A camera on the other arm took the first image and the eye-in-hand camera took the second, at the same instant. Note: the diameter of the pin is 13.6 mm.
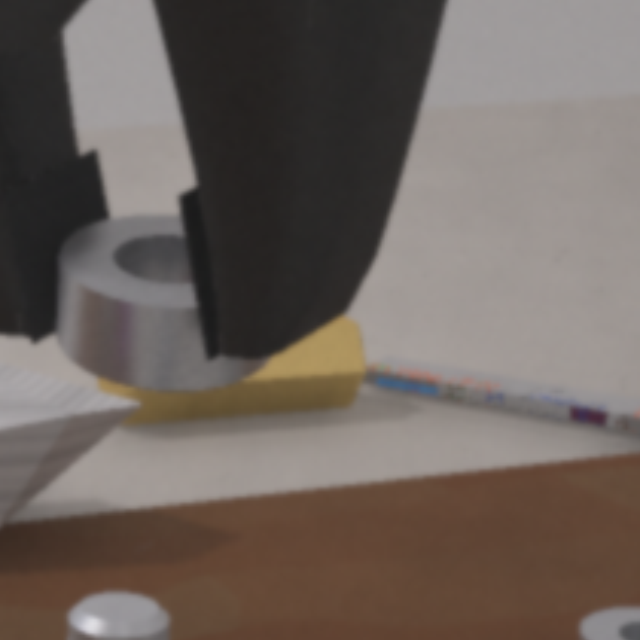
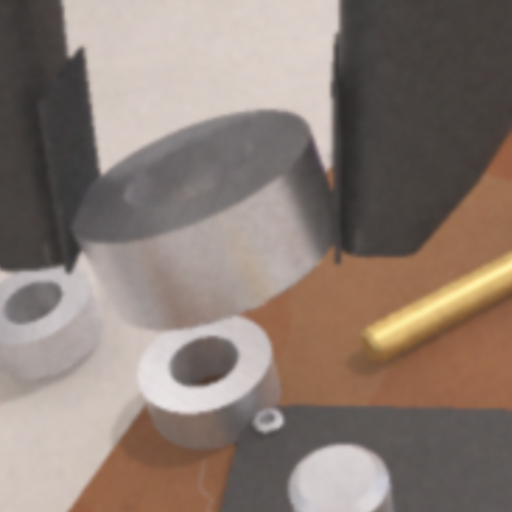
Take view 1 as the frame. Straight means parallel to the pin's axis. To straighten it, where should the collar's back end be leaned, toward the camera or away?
It should be leaned away from the camera.
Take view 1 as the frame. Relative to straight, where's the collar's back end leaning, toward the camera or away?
It's leaning toward the camera.
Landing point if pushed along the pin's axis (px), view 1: (154, 624)
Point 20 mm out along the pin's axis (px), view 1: (123, 464)
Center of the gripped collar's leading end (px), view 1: (164, 340)
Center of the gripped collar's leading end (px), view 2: (224, 256)
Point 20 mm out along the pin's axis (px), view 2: (314, 372)
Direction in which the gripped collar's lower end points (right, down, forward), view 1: [-0.02, 0.83, 0.55]
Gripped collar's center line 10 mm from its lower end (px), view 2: (191, 178)
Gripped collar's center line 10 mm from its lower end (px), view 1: (170, 266)
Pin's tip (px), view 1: (119, 607)
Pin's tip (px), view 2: (336, 476)
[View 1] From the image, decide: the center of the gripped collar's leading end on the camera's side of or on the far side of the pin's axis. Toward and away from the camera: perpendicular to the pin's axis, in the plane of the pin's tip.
Camera's side
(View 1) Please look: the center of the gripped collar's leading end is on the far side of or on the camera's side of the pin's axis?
Camera's side
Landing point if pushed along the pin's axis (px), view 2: (283, 473)
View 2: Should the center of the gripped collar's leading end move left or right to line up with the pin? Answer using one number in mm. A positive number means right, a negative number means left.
7
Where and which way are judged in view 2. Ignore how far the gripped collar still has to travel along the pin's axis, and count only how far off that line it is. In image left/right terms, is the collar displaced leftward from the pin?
Yes
